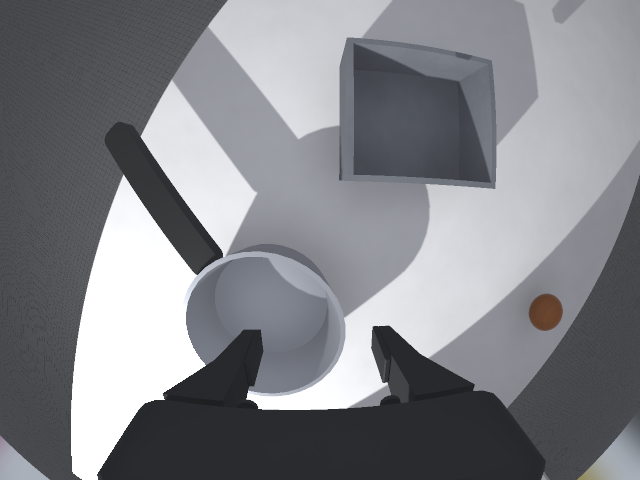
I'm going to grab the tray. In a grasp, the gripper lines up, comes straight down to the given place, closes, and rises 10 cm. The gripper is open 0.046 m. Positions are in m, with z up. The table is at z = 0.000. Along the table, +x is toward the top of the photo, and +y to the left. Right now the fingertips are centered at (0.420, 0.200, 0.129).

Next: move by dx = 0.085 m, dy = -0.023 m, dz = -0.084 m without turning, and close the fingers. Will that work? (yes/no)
yes

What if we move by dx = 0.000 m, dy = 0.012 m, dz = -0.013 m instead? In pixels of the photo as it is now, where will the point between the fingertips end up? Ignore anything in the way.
(289, 325)

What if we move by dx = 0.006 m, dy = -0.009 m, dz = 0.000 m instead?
(338, 328)

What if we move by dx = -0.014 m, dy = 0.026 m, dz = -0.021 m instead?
(265, 341)

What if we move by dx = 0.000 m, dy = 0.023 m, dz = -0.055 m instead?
(276, 291)

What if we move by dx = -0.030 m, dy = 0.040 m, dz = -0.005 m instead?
(234, 383)

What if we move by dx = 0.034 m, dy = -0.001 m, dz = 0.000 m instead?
(318, 263)

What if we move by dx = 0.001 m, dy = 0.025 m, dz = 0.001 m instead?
(256, 338)

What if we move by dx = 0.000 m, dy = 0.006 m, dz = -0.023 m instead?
(303, 315)
